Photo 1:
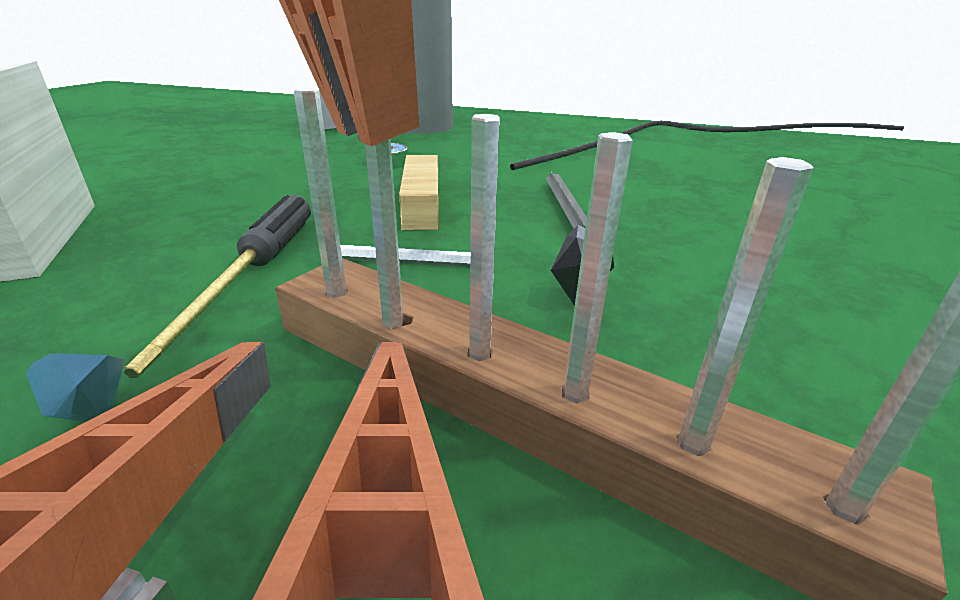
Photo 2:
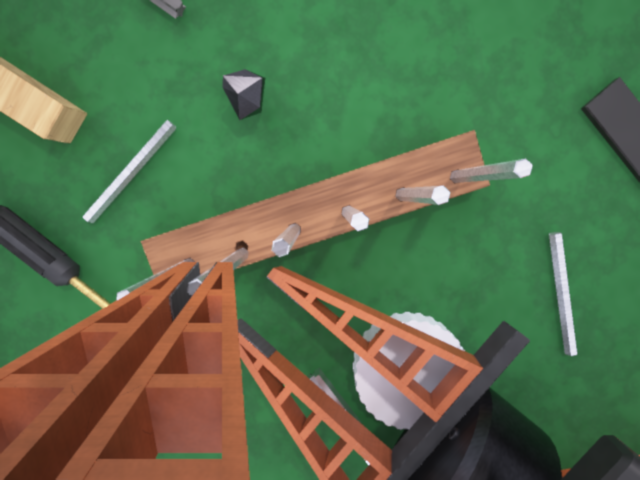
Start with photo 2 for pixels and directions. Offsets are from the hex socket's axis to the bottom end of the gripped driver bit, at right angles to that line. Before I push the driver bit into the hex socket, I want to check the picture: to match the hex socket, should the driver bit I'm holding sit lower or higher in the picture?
higher
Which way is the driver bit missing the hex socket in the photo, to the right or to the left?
It's missing it to the right.
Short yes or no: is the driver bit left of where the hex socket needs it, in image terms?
No
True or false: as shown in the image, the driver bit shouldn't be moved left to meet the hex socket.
False
